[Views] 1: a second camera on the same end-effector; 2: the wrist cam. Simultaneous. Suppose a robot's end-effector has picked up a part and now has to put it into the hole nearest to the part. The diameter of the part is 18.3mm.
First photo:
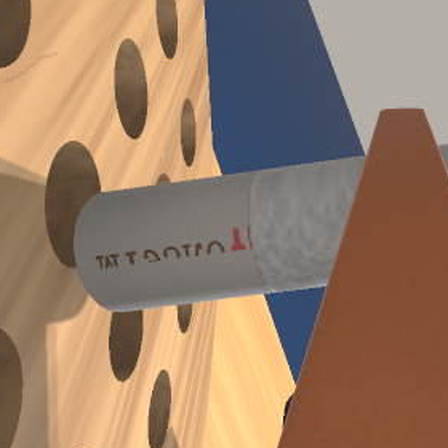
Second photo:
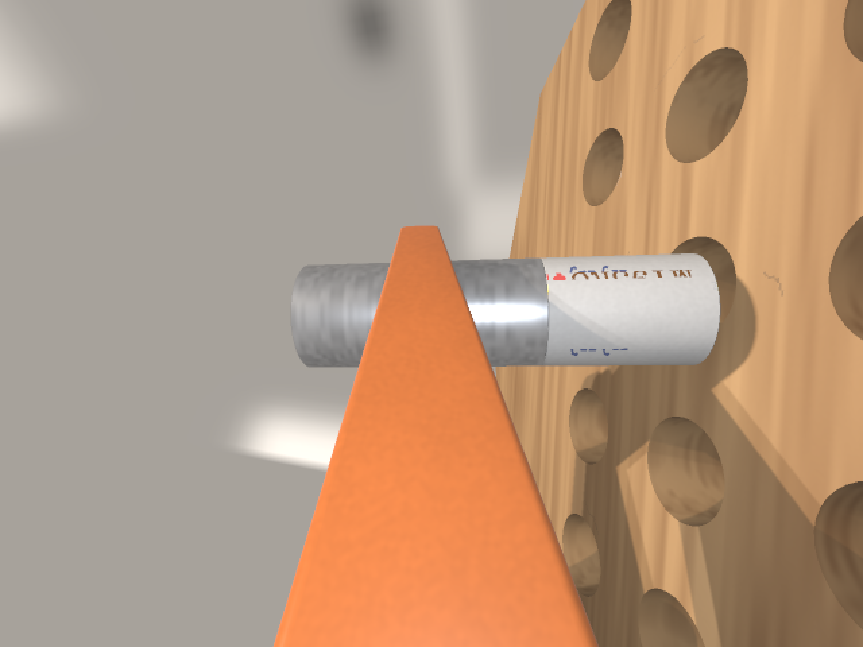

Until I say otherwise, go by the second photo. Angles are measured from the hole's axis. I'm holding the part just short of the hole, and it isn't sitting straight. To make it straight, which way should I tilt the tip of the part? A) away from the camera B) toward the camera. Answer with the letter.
A

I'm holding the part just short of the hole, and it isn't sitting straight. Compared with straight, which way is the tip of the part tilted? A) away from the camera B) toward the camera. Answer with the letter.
B

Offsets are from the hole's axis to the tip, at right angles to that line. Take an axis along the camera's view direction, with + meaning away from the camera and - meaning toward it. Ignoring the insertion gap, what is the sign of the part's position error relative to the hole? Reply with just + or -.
-

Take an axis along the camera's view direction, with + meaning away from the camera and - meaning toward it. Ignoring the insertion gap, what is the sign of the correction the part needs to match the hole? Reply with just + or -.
+

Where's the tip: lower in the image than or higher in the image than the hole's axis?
Lower

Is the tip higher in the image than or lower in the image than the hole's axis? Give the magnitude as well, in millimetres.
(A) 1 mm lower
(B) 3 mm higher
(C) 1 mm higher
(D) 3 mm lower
D
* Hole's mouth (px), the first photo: (76, 204)
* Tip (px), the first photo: (114, 251)
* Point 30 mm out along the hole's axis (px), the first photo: (285, 208)
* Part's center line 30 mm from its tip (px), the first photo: (308, 226)
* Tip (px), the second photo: (691, 309)
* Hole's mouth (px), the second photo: (691, 289)
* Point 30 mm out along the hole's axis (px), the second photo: (534, 277)
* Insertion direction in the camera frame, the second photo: [0.98, 0.05, 0.18]
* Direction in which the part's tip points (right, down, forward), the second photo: [1.00, -0.02, -0.10]
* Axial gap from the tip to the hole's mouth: 5 mm
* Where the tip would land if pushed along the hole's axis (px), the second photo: (717, 311)
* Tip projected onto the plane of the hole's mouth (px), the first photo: (79, 251)
